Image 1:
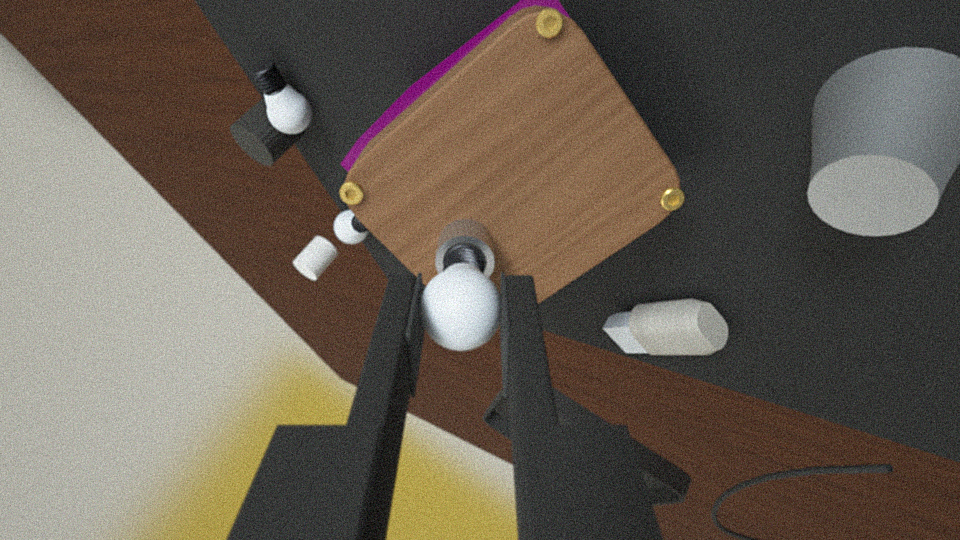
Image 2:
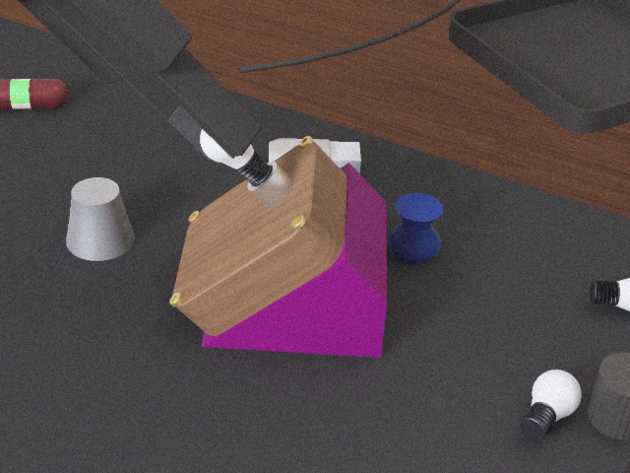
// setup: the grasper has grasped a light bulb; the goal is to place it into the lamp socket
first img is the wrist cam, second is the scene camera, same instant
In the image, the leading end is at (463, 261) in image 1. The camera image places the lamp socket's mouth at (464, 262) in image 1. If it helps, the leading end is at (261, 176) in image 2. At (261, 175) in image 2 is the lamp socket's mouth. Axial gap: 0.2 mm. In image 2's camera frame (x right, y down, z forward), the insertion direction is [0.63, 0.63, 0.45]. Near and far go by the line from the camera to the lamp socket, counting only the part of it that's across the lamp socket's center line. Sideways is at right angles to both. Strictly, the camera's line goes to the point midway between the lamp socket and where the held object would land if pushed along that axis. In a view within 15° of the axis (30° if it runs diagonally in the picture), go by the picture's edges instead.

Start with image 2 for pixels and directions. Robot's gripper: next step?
It's lined up and straight, so push it straight in.
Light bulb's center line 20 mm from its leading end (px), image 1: (462, 297)
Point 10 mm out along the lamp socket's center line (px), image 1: (463, 279)
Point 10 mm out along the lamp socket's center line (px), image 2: (247, 161)
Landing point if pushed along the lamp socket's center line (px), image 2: (261, 176)
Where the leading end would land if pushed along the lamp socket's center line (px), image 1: (464, 261)
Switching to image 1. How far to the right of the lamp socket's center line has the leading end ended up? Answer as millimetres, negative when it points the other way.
-0.3
